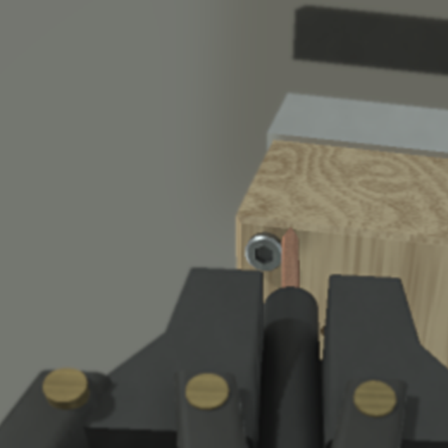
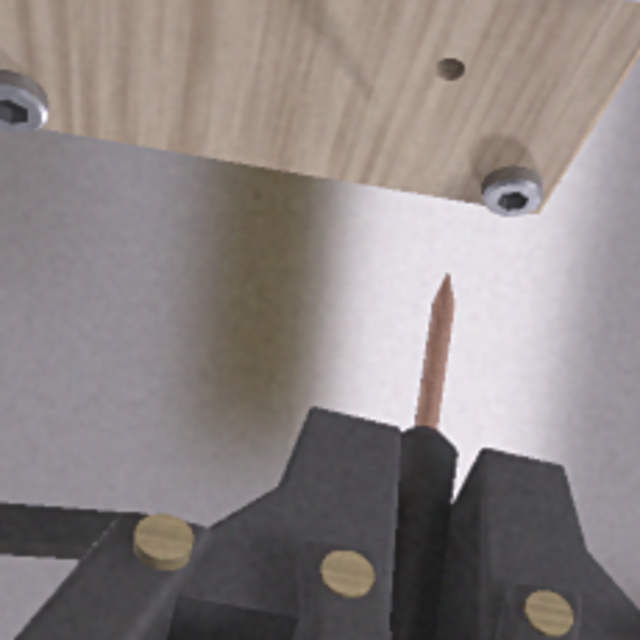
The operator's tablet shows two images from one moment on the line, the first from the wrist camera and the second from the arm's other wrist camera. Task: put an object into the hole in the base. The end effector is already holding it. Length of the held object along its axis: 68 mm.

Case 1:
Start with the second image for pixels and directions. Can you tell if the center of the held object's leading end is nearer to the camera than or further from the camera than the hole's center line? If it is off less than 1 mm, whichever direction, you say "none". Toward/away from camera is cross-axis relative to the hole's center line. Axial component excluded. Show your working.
The second image: tip at (448, 274), hole at (450, 69)
The first image: tip at (290, 228), hole at (328, 331)
Let g be the gap along the axis, d the offset away from the second image's camera, and s the offset to the right in the second image
s ≈ -0.7 mm
In the second image it looks 21.3 mm out along the axis: 0.76 g + 0.65 d = 21.3
In the first image it looks -14.9 mm out along the axis: 0.54 g - 0.76 d + 0.36 s = -14.9
Solving: g = 7.2 mm, d = 24.4 mm
So: further

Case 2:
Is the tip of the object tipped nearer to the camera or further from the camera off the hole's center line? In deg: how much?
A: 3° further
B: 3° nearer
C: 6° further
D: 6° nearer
C

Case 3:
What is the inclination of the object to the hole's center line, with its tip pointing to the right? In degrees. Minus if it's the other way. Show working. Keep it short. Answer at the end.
Tip at (448, 274)
30 mm back along its center line: (414, 505)
If it were straight, that would be at (453, 519)
The difference has a component of 38.0 px to the left
At about 9.27 px/mm, that's 38.0 / 9.27 = 4.1 mm
Its rear end leans asin(4.1 / 30) = 8° that way, so its tip points to the right
So: 8

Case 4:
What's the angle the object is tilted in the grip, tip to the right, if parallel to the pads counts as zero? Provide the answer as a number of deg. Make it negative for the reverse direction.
2
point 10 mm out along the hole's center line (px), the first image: (321, 361)
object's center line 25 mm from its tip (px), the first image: (290, 316)
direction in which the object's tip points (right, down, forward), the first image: [-0.05, -0.66, 0.75]
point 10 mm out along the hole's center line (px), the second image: (452, 159)
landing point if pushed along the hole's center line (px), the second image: (446, 219)
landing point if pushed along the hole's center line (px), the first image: (297, 209)

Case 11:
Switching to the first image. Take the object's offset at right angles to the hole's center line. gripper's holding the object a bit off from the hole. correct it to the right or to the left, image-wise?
to the right

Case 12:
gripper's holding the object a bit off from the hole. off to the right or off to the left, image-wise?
to the left

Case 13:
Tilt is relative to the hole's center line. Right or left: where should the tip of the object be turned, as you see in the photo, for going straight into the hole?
right

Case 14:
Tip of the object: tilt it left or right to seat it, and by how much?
Right by 10°
